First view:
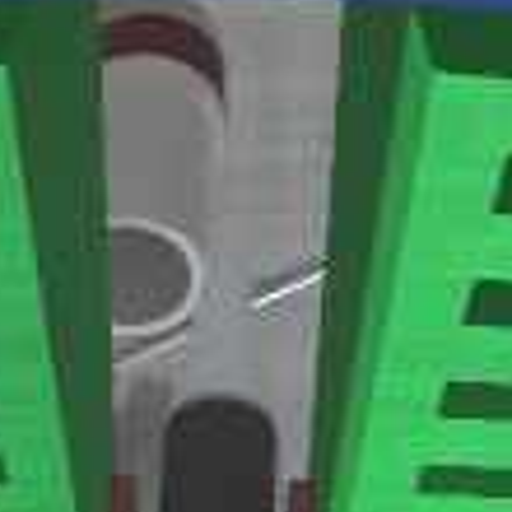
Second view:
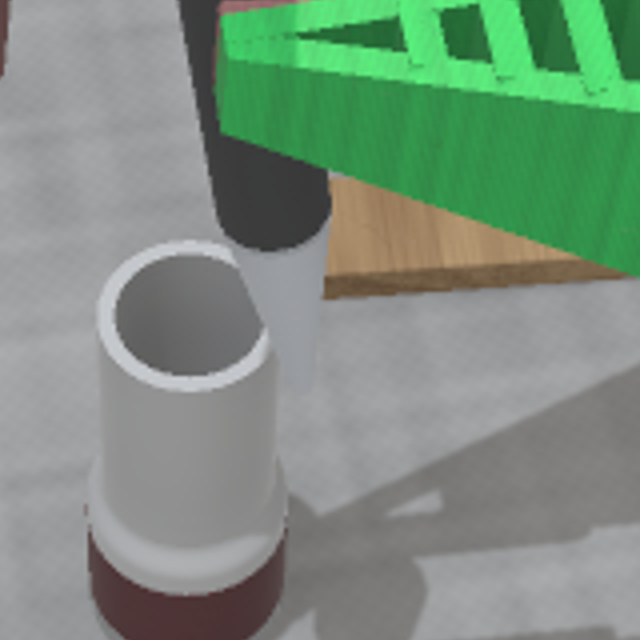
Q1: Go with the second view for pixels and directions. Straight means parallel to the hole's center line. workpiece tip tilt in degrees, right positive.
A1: 7
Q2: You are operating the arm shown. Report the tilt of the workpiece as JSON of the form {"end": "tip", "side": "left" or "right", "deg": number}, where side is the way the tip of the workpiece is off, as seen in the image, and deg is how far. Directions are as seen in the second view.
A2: {"end": "tip", "side": "right", "deg": 7}
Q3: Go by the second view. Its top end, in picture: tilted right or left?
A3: left
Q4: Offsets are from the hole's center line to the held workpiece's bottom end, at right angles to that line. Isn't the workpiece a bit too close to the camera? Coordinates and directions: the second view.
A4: Yes
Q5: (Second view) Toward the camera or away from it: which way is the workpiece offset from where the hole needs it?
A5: Toward
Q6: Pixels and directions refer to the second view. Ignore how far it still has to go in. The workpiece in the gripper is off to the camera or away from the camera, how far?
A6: To the camera, 11 mm.
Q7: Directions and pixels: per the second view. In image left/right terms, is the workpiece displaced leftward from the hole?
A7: No
